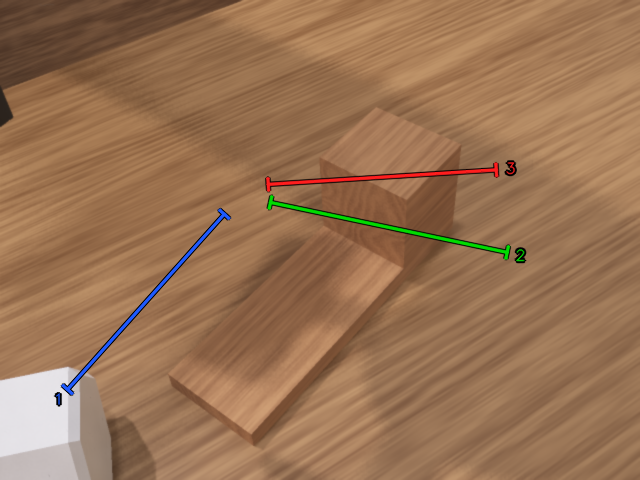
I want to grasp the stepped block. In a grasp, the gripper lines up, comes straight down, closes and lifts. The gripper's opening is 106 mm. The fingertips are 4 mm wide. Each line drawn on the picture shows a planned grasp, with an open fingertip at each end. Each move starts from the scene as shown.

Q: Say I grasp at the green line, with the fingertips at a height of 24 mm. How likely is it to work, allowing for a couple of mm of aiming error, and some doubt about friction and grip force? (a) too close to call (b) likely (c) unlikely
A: c

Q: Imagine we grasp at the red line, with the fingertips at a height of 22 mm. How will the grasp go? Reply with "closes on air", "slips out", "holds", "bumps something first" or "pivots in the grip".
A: slips out
